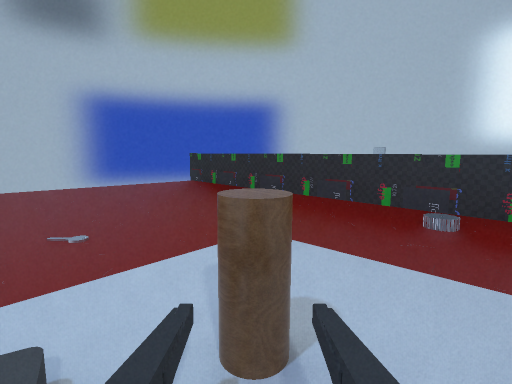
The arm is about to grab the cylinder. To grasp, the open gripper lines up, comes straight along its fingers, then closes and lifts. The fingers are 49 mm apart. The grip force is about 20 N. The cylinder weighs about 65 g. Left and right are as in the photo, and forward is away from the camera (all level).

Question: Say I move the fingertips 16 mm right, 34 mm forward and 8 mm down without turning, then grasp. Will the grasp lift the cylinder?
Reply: No.

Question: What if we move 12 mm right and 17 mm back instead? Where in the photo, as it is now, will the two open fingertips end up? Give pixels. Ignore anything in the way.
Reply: [217, 339] and [354, 339]

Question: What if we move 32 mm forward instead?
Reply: [206, 279] and [300, 279]

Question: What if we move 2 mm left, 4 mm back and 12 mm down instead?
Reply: [186, 345] and [307, 345]

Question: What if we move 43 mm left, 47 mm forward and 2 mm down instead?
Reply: [136, 271] and [221, 272]

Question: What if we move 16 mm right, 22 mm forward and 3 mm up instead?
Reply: [235, 282] and [336, 282]

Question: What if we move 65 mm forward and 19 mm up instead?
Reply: [215, 228] and [293, 228]

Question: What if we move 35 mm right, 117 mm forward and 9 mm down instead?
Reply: [266, 245] and [326, 245]

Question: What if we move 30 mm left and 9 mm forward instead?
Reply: [130, 301] and [240, 301]
